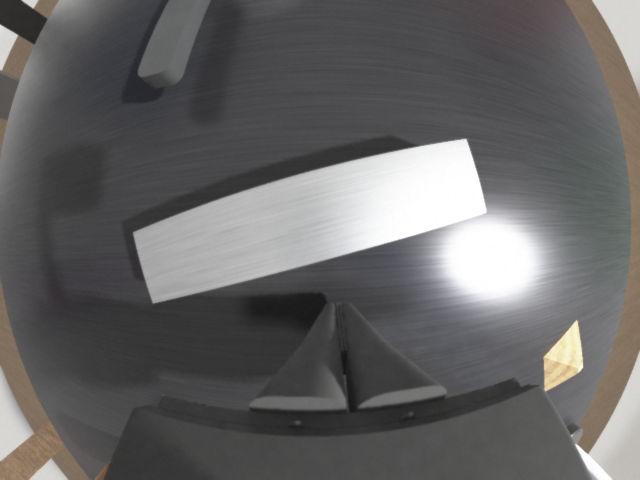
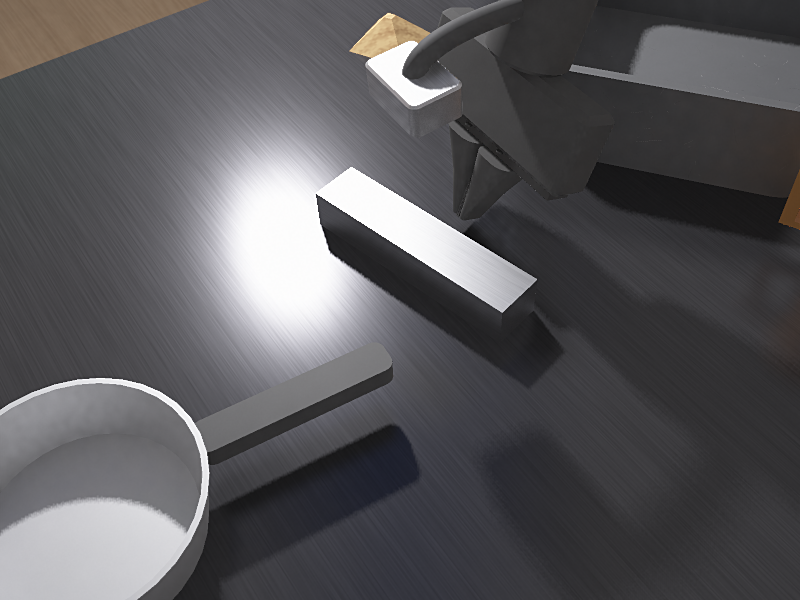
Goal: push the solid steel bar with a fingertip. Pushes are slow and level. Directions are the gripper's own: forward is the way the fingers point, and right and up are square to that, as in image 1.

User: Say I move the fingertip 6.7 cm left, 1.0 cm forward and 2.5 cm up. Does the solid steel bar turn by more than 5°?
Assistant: Yes.

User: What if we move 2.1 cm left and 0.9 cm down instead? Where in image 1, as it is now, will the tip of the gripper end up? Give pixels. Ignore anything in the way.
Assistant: (297, 328)
